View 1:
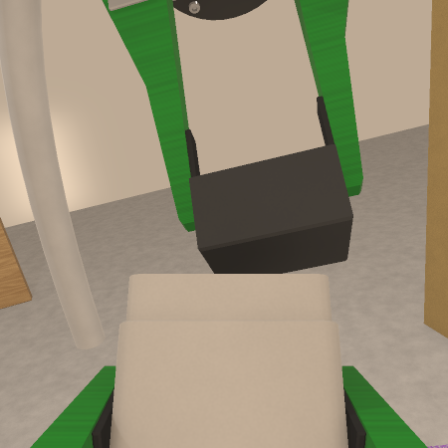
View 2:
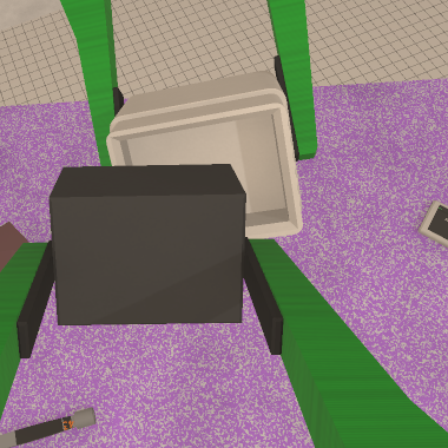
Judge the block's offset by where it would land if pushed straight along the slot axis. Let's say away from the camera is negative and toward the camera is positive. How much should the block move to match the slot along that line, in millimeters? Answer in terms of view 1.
+3.6 mm
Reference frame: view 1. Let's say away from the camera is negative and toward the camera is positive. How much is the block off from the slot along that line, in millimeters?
-3.6 mm
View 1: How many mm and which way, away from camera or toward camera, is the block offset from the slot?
3.6 mm away from the camera.
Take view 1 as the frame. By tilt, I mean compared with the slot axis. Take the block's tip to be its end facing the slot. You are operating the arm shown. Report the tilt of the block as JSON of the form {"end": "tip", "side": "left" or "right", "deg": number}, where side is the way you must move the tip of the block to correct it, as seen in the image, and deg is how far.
{"end": "tip", "side": "left", "deg": 8}
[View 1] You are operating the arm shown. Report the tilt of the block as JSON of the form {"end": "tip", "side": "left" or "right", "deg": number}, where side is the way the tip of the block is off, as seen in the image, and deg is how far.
{"end": "tip", "side": "right", "deg": 8}
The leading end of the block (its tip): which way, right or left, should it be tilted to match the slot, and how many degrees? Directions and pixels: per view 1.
Left, 8°
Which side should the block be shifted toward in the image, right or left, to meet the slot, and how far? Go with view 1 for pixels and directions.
Left, 15.5 mm
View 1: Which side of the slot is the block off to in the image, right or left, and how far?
Right, 15.5 mm
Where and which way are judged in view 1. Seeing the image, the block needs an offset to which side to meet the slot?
The left
